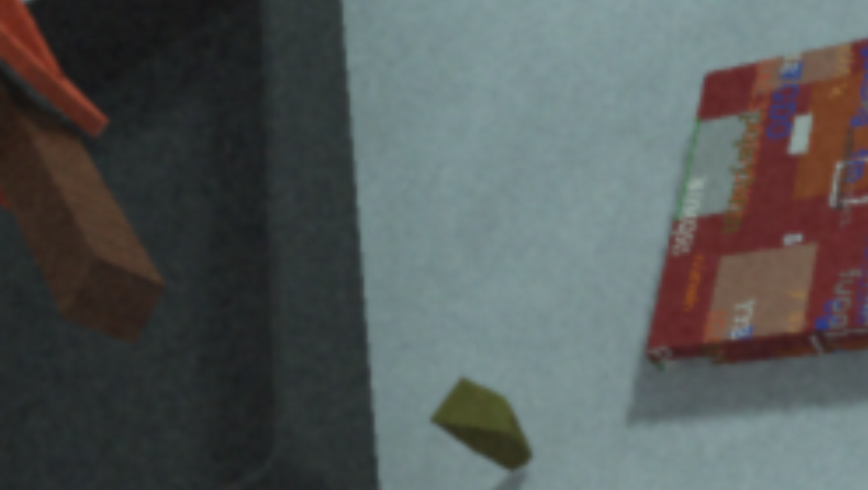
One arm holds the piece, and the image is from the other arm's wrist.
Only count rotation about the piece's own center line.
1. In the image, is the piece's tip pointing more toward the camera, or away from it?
toward
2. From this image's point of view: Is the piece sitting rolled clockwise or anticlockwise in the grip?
anticlockwise
